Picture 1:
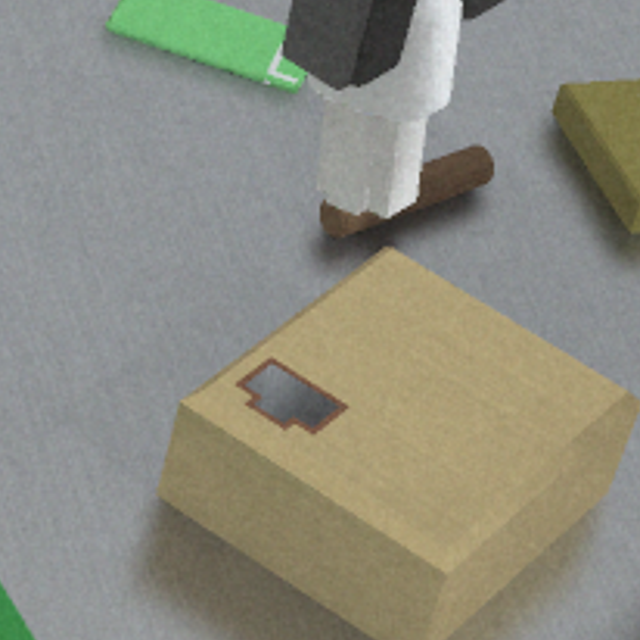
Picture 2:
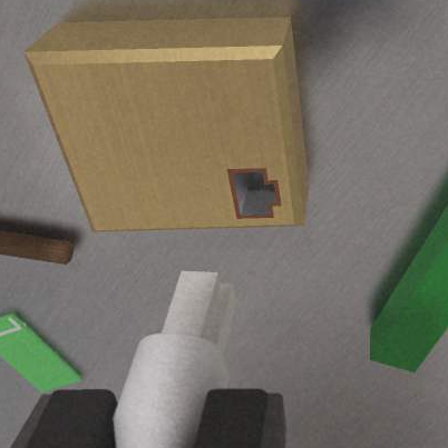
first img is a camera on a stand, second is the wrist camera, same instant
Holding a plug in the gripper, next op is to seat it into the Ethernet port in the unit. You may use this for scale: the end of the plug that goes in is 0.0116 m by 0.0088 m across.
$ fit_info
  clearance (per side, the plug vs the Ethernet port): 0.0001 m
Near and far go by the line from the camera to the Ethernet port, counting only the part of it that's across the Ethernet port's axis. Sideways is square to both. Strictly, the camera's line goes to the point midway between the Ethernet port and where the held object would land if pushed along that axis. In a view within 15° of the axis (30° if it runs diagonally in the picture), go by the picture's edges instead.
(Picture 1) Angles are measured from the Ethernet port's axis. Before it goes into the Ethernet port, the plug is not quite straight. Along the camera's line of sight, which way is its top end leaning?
Away from the camera
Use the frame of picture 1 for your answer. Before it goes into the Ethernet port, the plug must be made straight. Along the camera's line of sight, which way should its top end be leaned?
Toward the camera
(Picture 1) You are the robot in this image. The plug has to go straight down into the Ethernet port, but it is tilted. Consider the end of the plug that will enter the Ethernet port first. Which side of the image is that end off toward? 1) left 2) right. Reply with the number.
2
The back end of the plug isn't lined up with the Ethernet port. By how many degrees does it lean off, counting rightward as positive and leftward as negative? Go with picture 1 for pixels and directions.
-9°
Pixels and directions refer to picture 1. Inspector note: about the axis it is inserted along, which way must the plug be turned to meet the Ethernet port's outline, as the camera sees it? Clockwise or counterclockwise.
counterclockwise
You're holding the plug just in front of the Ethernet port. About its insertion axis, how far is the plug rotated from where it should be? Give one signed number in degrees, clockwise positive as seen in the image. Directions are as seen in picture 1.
+3°
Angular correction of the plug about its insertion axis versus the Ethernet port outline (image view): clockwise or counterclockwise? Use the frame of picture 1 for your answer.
counterclockwise
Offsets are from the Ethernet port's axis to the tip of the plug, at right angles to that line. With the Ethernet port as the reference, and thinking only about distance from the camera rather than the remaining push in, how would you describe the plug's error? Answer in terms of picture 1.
Further from the camera than the target
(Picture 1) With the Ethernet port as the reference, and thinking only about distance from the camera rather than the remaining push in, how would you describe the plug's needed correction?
Closer to the camera
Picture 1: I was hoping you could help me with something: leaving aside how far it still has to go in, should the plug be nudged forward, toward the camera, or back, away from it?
forward
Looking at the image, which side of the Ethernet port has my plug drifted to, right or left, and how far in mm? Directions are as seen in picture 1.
Right, 2.2 mm
